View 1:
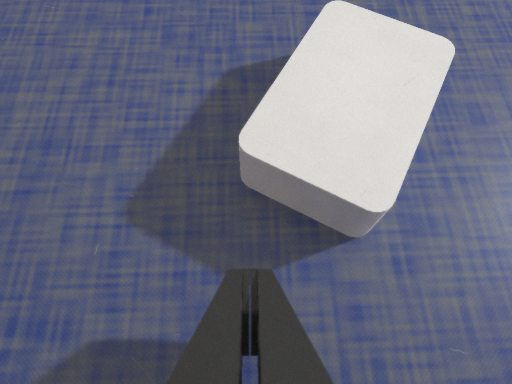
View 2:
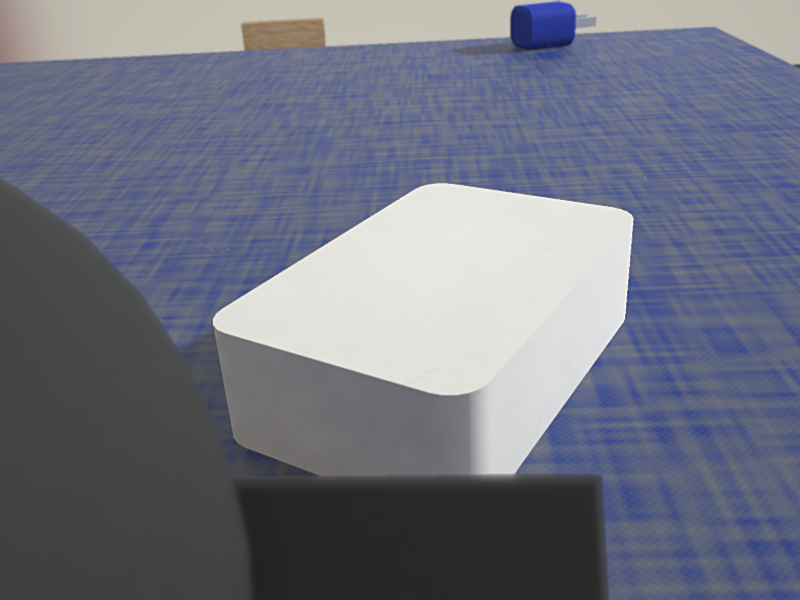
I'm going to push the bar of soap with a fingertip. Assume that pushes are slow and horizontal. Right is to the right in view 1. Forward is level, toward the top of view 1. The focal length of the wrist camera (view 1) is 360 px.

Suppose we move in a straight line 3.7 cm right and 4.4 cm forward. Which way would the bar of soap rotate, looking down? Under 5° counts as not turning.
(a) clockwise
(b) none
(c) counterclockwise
c

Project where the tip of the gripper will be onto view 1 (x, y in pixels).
[349, 169]

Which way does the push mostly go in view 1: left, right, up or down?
up

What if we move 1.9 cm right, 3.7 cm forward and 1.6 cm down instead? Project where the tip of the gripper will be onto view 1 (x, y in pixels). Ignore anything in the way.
[297, 203]
